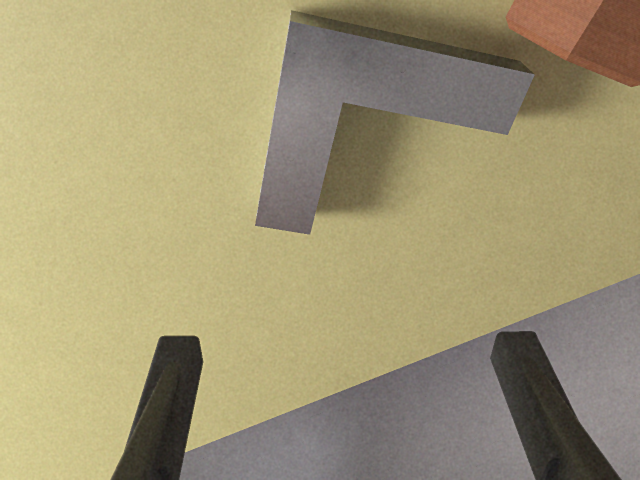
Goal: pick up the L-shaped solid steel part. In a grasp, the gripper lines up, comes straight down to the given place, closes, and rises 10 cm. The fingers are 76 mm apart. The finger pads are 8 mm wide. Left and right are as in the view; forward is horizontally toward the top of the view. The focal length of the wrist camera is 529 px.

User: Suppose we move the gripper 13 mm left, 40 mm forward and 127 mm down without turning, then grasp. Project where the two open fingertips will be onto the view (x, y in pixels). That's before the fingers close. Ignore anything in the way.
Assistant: [206, 50] and [390, 50]

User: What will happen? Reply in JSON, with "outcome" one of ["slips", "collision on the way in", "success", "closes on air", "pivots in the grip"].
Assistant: {"outcome": "collision on the way in"}

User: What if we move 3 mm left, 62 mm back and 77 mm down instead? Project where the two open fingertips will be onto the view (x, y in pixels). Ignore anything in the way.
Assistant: [241, 317] and [411, 315]

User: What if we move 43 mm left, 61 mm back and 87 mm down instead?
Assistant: [156, 302] and [321, 300]

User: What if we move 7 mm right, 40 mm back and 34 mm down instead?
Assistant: [250, 355] and [462, 353]
